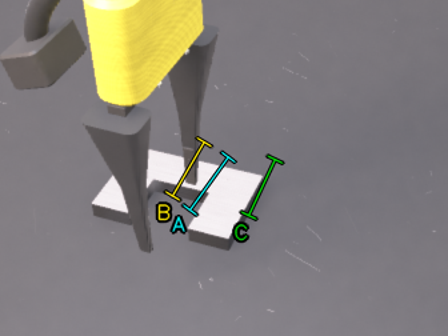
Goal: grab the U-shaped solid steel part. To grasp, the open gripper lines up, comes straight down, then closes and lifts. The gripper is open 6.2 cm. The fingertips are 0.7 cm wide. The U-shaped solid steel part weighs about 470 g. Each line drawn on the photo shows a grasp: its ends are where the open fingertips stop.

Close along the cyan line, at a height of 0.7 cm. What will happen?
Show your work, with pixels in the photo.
Open fingertips: (190, 210) and (228, 157)
Way in: clear.
The fingers overlap it by 0.5 cm from their tips.
Width at the pads: 2.9 cm
Once gripped, the pads press on it head-on.
Weight: about 470 g
Center of mass: (182, 191), 2.1 cm horizontally from the middle of where it's gripped
The pads can hold that.
Answer: It's held firmly, and lifts cleanly.
